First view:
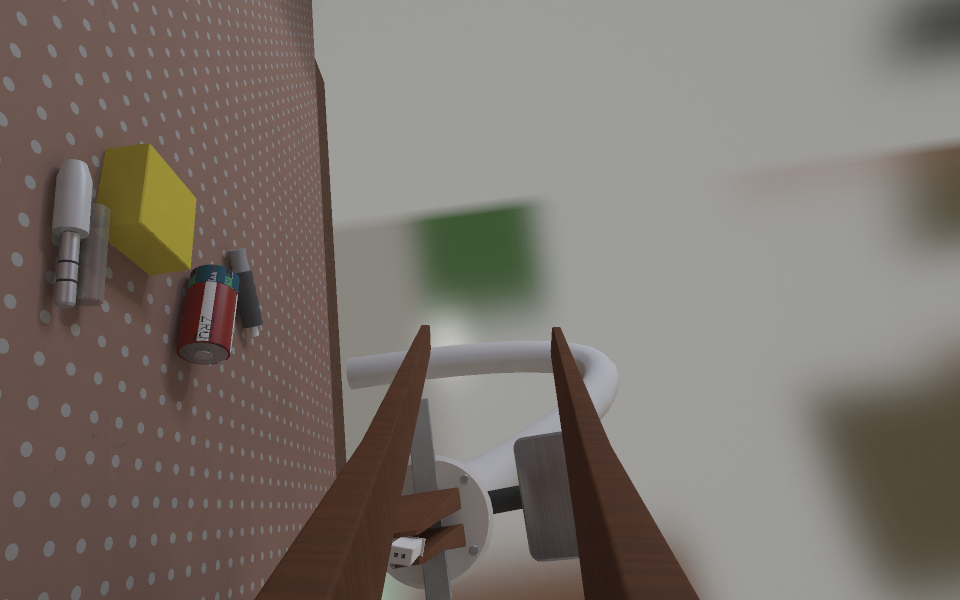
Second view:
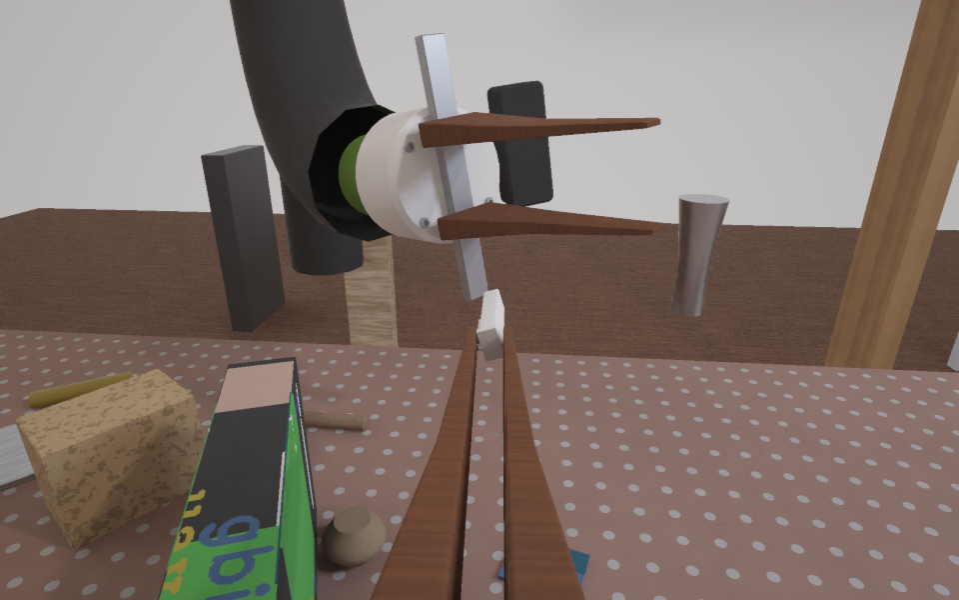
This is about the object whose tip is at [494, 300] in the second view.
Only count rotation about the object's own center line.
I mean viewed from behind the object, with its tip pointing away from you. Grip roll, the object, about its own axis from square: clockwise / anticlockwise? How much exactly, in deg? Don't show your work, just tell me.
17° anticlockwise
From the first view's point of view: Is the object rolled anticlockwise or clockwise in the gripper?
clockwise
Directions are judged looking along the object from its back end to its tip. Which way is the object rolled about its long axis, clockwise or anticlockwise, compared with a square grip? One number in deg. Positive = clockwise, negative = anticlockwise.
-17
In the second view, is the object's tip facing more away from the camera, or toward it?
away
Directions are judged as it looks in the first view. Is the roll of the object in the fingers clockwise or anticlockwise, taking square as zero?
clockwise
